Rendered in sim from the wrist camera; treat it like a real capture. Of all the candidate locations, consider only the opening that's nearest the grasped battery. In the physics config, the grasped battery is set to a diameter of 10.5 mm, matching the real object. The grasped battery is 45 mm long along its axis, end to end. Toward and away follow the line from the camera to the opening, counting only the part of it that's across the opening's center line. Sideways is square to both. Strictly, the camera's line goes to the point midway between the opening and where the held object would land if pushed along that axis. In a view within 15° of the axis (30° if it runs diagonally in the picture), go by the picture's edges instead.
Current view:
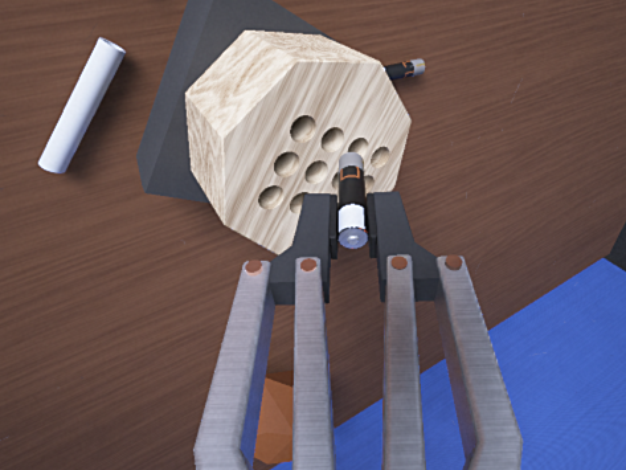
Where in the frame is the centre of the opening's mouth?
(332, 140)
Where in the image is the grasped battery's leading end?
(351, 162)
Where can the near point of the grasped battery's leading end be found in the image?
(343, 154)
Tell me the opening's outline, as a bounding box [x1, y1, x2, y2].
[320, 127, 344, 152]
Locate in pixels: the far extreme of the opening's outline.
(340, 146)
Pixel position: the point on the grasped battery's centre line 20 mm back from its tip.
(351, 192)
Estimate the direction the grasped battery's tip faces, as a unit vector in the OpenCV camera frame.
[-0.02, -0.66, 0.75]
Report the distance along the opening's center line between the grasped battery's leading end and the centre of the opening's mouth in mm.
13.2 mm
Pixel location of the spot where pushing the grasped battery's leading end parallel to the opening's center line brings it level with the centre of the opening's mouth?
(334, 148)
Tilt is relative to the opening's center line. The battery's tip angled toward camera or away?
away
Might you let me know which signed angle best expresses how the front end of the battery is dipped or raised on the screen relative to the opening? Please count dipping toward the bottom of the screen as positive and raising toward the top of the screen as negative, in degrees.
-25.5°
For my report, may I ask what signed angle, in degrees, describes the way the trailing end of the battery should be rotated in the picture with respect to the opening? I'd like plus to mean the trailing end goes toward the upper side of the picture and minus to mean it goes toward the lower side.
+25.5°
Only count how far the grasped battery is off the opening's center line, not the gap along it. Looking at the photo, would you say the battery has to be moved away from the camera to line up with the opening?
No
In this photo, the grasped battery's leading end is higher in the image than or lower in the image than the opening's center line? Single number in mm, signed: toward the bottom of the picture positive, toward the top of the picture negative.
2.5
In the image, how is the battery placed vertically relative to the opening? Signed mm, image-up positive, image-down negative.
-2.5 mm
